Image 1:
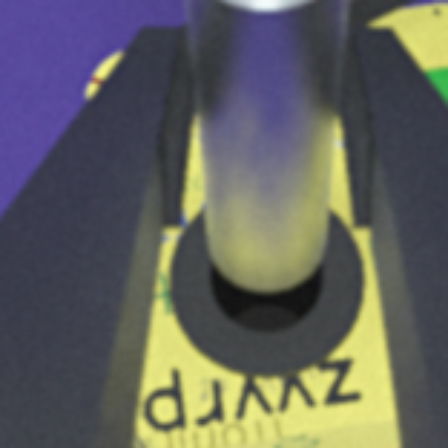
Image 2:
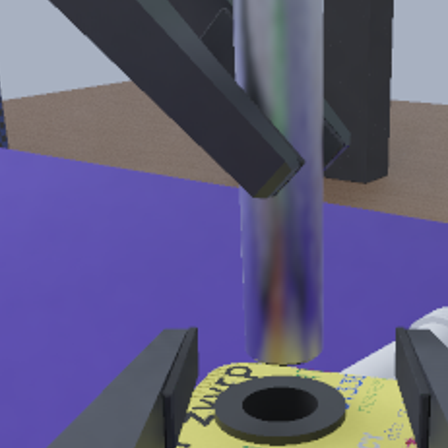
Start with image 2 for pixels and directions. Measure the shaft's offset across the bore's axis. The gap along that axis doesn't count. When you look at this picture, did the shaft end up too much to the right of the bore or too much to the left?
right
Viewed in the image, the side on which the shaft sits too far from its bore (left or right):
Right
